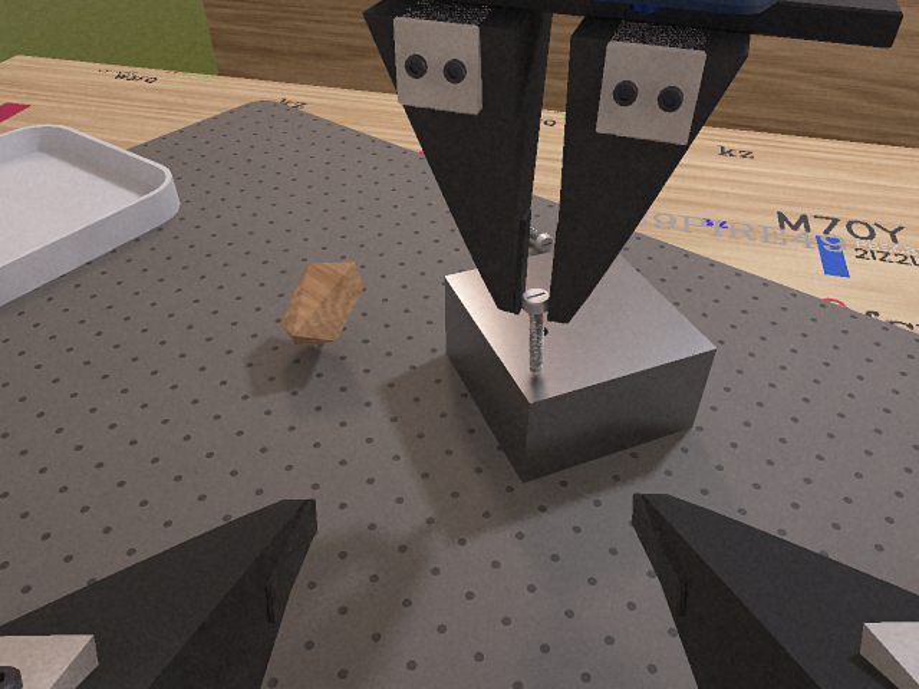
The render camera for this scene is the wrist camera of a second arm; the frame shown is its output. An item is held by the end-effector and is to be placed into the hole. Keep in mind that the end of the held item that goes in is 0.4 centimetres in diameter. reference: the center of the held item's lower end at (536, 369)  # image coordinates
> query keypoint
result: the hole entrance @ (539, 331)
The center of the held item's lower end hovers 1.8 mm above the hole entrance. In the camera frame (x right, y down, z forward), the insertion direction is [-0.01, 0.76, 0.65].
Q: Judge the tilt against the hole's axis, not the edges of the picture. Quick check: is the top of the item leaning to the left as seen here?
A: Yes.

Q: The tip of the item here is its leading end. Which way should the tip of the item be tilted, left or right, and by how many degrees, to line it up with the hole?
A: Left, 4 degrees

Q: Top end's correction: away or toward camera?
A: toward

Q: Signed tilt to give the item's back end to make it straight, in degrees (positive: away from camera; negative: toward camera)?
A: -3°

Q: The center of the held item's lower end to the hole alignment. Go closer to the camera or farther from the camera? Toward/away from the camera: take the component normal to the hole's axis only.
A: farther

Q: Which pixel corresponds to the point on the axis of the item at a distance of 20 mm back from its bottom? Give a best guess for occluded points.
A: (536, 310)

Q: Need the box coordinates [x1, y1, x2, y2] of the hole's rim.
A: [530, 325, 548, 337]

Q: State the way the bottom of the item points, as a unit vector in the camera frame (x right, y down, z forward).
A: [0.06, 0.80, 0.60]

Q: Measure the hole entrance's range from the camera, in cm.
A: 21.7 cm

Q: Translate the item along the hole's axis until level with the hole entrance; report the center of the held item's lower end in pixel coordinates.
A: (535, 374)

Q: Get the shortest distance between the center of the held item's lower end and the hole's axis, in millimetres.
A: 19 mm
